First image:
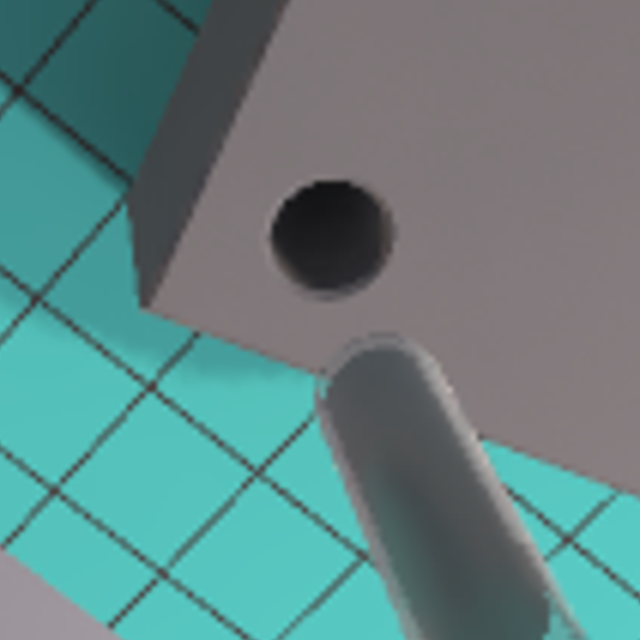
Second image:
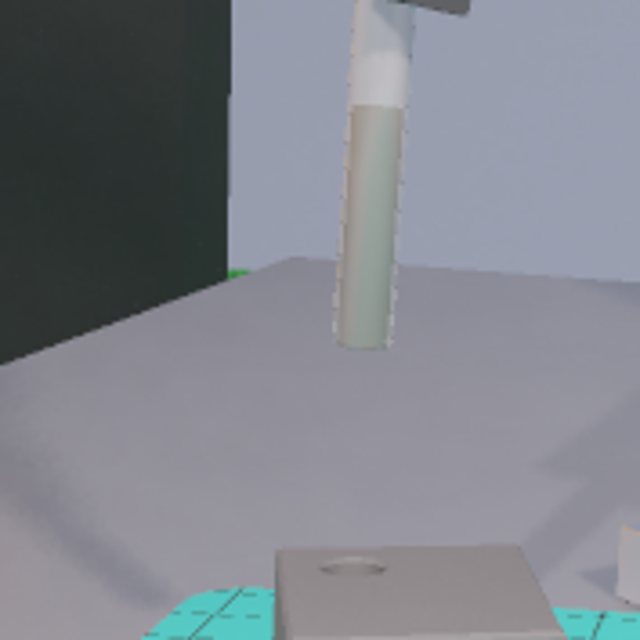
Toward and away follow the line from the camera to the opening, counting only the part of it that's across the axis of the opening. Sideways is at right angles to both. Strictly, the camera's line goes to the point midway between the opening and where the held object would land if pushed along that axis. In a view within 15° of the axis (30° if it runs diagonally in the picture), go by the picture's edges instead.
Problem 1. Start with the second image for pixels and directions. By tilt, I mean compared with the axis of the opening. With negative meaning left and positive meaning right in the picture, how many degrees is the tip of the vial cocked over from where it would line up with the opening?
-2°
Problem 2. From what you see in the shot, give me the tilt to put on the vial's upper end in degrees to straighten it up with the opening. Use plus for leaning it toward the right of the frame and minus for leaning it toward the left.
-2°
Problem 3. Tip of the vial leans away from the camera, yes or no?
Yes
